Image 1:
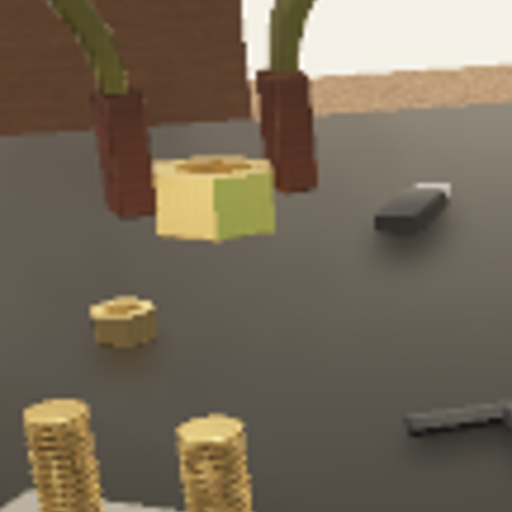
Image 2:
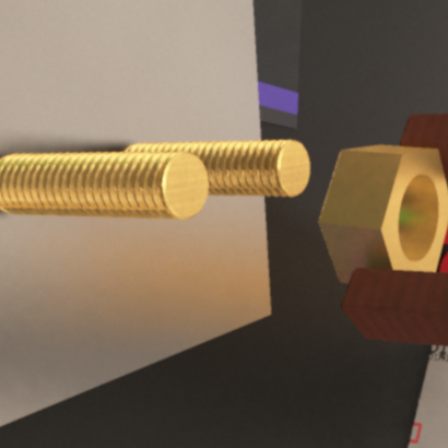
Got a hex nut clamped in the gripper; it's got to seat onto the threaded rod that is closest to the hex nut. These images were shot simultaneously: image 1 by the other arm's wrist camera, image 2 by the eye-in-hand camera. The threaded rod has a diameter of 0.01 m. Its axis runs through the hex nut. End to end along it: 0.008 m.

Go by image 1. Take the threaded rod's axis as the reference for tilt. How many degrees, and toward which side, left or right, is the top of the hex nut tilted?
3 degrees, right
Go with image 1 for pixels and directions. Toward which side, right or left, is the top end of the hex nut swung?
right
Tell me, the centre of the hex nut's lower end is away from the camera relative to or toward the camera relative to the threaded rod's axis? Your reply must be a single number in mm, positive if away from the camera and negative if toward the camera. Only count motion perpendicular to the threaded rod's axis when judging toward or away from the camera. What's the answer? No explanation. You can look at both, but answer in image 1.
0.5
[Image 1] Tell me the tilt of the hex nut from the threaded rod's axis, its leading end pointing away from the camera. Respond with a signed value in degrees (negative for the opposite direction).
-3
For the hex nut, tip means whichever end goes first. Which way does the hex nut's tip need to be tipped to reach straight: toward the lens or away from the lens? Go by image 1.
Away from the lens, by 3°.
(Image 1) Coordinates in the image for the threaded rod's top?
[209, 428]
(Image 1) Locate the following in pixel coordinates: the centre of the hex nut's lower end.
[216, 227]
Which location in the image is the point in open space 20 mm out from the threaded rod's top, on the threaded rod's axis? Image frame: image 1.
[193, 299]
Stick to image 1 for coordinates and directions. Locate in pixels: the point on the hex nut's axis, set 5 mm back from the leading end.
[214, 192]
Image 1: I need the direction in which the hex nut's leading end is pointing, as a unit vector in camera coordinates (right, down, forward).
[-0.01, 0.93, 0.36]
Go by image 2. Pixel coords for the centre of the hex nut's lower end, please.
[358, 211]
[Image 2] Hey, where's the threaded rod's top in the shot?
[187, 185]
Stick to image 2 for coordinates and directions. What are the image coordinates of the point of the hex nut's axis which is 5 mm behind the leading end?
[393, 215]
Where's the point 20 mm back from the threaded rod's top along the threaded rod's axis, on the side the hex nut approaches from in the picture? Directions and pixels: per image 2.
[305, 186]
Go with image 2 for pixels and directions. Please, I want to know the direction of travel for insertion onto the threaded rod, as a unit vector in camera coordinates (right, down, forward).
[-0.90, 0.00, 0.43]
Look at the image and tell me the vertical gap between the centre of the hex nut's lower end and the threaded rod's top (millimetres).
30.0
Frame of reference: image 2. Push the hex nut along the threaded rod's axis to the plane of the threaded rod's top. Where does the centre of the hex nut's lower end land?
[171, 207]
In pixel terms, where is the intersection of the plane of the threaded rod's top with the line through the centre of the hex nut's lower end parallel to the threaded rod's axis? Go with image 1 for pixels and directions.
[239, 423]
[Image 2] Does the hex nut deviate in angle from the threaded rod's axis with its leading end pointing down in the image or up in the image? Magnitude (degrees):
4° up
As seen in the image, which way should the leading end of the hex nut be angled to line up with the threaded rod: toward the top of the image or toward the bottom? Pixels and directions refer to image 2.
bottom
